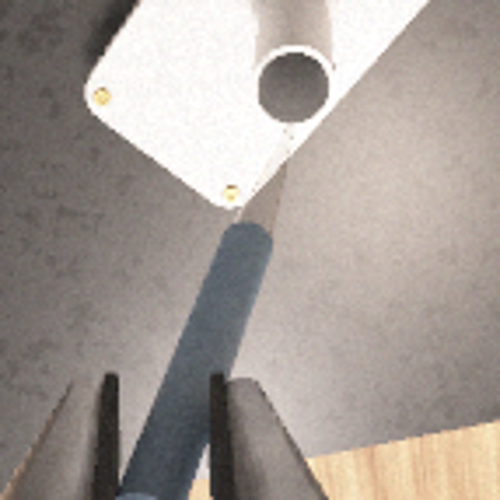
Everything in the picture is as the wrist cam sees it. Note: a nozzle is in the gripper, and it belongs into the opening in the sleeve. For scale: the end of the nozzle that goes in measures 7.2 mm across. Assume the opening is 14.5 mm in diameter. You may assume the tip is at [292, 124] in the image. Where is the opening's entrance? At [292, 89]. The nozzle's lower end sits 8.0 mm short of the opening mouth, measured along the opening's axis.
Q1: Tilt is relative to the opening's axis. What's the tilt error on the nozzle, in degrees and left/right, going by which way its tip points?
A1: 10° right
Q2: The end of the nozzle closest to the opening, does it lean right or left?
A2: It leans right.
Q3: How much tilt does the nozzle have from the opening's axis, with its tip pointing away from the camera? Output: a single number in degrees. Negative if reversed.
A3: -6
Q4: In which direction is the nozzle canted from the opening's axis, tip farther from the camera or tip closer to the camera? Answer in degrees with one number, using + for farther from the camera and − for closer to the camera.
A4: -6
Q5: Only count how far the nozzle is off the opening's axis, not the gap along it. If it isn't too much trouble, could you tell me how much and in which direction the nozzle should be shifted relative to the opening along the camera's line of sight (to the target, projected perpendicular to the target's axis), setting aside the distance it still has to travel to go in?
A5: 4.1 mm toward the camera
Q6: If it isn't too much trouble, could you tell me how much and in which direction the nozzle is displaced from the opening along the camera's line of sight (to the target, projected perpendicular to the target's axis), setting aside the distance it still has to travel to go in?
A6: 4.1 mm away from the camera
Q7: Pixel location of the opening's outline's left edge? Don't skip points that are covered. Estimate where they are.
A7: [256, 89]
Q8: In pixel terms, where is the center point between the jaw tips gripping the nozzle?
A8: [164, 414]
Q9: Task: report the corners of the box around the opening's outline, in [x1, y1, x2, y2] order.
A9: [256, 51, 329, 124]
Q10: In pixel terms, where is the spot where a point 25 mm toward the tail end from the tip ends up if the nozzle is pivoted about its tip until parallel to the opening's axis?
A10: [291, 179]
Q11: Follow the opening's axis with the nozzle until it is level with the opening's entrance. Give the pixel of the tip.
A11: [292, 109]
